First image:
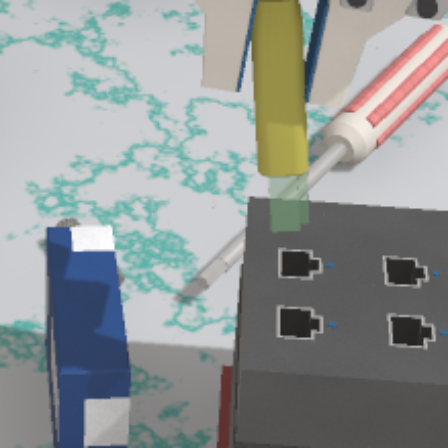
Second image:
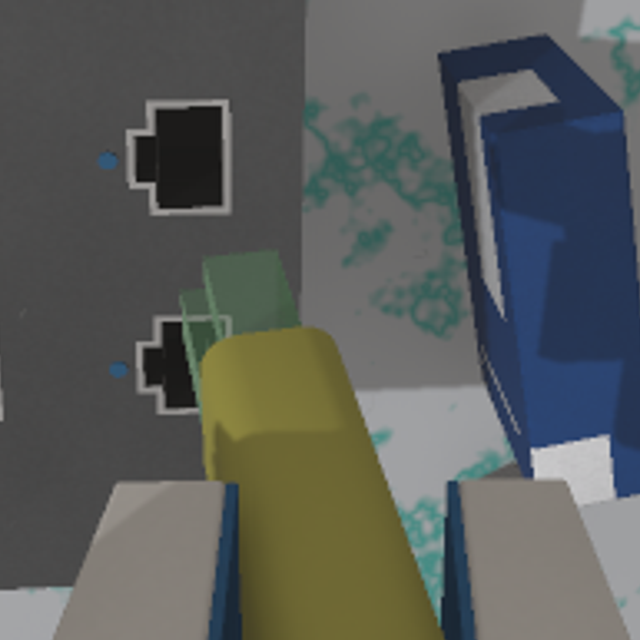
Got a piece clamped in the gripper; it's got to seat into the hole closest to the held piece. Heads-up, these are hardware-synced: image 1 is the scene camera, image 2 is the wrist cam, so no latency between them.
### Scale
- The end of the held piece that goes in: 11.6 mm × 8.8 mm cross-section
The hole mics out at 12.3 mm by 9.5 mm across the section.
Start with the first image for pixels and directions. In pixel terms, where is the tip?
[285, 220]
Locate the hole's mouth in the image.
[295, 322]
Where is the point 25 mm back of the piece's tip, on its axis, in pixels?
[280, 121]
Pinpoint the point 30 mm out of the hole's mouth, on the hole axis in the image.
[306, 212]
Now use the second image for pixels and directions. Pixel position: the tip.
[241, 304]
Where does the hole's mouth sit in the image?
[189, 158]
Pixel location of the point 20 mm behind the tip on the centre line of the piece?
[280, 444]
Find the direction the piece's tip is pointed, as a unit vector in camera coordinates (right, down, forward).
[-0.25, -0.47, 0.85]
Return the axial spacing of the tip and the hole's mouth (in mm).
27
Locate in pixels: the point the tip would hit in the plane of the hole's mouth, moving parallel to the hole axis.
[232, 172]
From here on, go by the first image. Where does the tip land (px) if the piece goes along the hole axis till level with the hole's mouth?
[276, 317]
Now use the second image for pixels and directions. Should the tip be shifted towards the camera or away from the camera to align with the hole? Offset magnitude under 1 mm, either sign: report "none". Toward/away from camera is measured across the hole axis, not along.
Towards
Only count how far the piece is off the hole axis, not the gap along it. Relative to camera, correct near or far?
Near
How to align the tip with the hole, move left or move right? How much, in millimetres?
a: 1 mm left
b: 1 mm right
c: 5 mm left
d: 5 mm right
c
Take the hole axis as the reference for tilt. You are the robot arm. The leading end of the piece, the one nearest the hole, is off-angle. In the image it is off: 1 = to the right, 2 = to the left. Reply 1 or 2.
2
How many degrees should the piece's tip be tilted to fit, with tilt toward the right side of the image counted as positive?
6.9°
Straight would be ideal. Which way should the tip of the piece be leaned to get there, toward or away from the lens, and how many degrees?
Away from the lens, 1.9°
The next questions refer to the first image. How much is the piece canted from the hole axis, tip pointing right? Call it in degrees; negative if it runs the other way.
7.1
